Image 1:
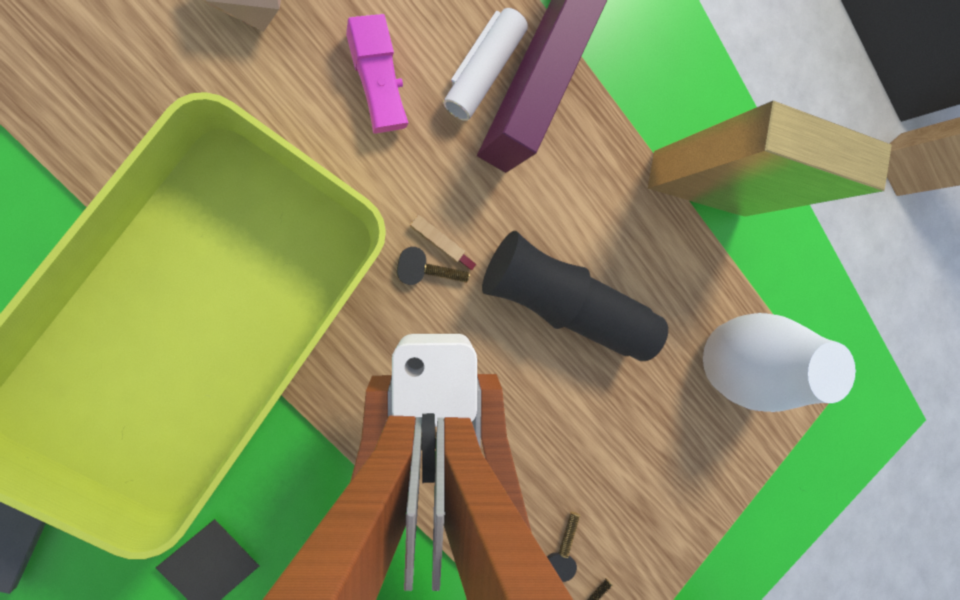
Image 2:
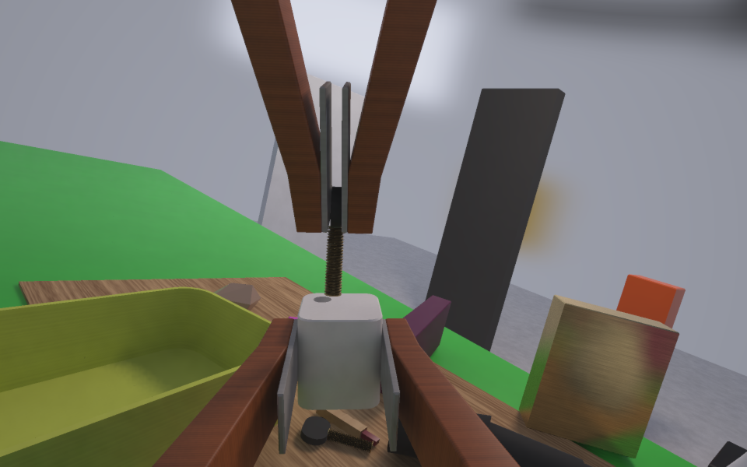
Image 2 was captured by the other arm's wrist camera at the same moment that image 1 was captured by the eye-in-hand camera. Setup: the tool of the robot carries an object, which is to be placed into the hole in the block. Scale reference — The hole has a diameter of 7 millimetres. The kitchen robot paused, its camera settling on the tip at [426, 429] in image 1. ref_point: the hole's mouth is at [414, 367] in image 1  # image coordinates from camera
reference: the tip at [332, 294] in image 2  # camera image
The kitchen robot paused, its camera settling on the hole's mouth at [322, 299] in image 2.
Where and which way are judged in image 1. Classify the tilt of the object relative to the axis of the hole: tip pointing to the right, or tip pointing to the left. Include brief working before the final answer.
Tip at [426, 429]
30 mm back along its center line: [428, 447]
If it were straight, that would be at [425, 459]
The difference has a component of 3.5 px to the right
At about 3.58 px/mm, that's 3.5 / 3.58 = 1.0 mm
Its tail end leans asin(1.0 / 30) = 2° that way, so its tip points to the left
Final answer: Left
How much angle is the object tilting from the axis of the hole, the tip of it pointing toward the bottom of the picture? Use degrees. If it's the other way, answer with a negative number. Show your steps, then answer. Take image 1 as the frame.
Tip at [426, 429]
30 mm back along its center line: [428, 447]
If it were straight, that would be at [425, 459]
The difference has a component of 10.8 px toward the top of the picture
At about 3.53 px/mm, that's 10.8 / 3.53 = 3.1 mm
Its tail end leans asin(3.1 / 30) = 6° that way, so its tip points toward the bottom of the picture
Final answer: 6
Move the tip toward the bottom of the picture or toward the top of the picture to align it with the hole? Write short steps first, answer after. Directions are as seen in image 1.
Tip at [426, 429], hole at [414, 367]
Gap along the axis ≈ 8.4 mm
Pushed straight in, it lands at [427, 422]
Its miss has a component of 56.1 px toward the bottom of the picture
Scale that way ≈ 2.84 px/mm
Offset = 56.1 / 2.84 = 19.8 mm
Final answer: Up
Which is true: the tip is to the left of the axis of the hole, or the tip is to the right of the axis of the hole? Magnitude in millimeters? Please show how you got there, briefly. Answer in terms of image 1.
Tip at [426, 429], hole at [414, 367]
Gap along the axis ≈ 8.4 mm
Pushed straight in, it lands at [427, 422]
Its miss has a component of 12.5 px to the right
Scale that way ≈ 2.87 px/mm
Offset = 12.5 / 2.87 = 4.4 mm
Final answer: 4.4 mm right
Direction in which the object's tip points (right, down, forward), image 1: [-0.11, 0.07, 0.99]
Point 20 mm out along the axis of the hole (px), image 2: [322, 248]
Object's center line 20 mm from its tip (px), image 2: [335, 235]
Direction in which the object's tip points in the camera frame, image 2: [-0.05, 1.00, 0.07]
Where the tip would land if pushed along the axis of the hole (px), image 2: [332, 318]
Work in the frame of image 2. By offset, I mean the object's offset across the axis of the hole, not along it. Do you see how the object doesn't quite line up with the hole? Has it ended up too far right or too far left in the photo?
It's ended up too far right.
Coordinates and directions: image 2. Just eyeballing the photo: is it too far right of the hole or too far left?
It's too far right.
